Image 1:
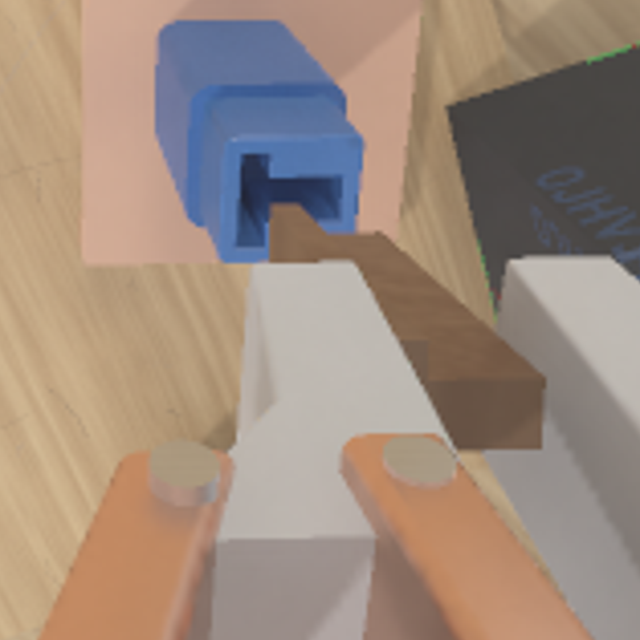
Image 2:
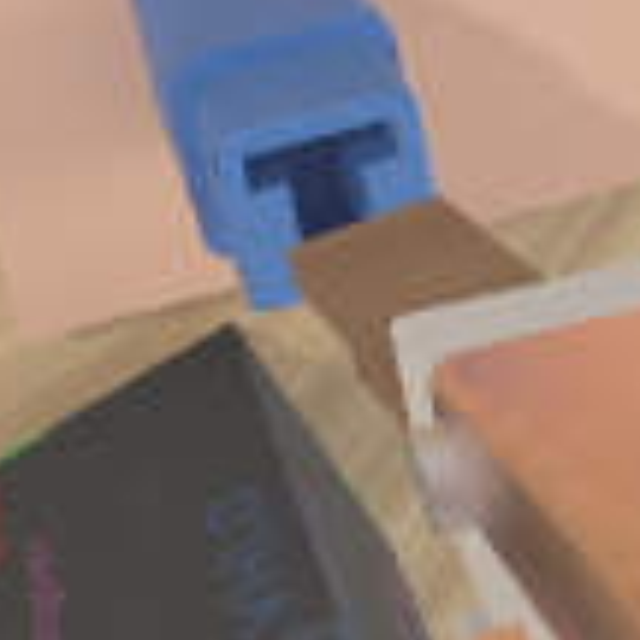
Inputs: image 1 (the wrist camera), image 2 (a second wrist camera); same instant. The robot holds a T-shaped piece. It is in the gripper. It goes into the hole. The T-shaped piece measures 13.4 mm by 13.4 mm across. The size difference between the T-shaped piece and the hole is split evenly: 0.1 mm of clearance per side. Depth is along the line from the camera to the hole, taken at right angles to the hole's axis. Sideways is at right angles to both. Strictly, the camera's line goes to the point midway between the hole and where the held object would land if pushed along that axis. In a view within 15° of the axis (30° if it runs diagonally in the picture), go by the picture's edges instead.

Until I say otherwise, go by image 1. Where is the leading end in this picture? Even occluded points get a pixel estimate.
[325, 258]
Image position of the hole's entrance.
[290, 201]
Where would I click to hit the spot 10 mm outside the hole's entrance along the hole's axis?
[311, 235]
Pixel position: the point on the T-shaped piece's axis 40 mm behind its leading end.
[451, 401]
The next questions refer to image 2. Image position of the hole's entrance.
[331, 206]
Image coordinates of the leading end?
[376, 292]
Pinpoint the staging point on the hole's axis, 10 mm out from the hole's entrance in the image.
[359, 257]
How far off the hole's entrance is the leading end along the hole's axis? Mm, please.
16.0 mm
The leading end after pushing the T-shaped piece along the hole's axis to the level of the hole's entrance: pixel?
[331, 206]
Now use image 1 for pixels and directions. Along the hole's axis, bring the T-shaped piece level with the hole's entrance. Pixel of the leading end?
[291, 201]
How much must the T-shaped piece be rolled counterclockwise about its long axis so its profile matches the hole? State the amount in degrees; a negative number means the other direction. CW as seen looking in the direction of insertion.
0
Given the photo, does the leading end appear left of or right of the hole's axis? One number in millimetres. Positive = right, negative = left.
0.0
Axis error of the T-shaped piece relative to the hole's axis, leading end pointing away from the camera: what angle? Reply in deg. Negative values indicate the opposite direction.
9
